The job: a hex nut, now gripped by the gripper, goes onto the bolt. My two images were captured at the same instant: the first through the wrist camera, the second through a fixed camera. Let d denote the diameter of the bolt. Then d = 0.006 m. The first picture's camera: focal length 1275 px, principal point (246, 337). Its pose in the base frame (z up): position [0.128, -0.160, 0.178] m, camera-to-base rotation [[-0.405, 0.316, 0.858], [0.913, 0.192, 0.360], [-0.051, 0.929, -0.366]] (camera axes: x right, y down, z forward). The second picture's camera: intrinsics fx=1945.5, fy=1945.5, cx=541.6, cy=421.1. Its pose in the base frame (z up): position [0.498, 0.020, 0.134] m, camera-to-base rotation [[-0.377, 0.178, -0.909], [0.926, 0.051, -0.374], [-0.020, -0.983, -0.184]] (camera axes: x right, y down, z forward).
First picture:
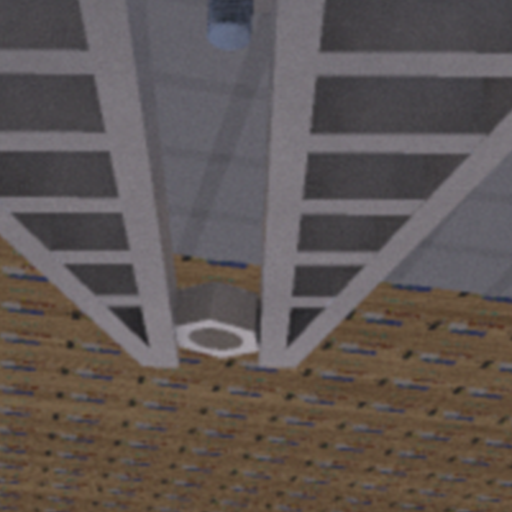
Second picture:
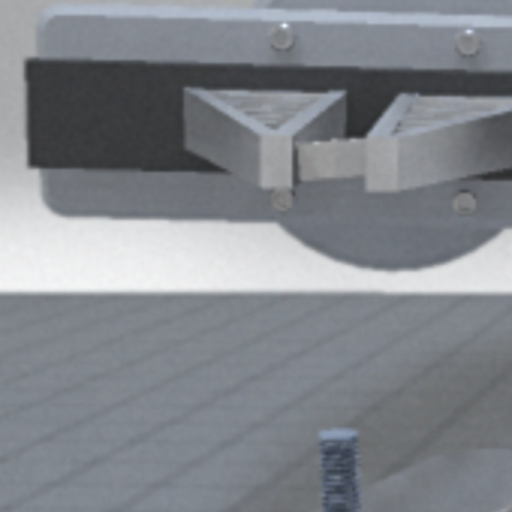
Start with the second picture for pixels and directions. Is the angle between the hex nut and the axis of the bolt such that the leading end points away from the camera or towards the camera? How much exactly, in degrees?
2° towards

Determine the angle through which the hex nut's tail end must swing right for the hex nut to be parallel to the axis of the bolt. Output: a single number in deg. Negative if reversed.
3

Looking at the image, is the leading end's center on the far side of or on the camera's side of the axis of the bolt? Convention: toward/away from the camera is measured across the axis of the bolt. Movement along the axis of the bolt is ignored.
camera's side

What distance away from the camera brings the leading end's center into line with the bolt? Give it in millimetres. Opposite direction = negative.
1

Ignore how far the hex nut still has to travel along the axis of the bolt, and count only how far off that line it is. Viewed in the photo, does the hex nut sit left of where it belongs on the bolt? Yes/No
No

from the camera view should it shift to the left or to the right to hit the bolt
to the left
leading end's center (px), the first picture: (220, 300)
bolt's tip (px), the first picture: (228, 37)
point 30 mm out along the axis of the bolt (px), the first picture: (214, 248)
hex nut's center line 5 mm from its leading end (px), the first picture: (215, 338)
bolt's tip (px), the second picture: (338, 432)
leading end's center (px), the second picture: (335, 178)
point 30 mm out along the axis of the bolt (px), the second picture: (329, 222)
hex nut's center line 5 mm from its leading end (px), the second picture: (331, 141)
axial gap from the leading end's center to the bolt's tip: 36 mm
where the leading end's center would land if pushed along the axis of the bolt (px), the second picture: (345, 434)
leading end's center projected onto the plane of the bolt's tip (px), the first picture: (237, 44)
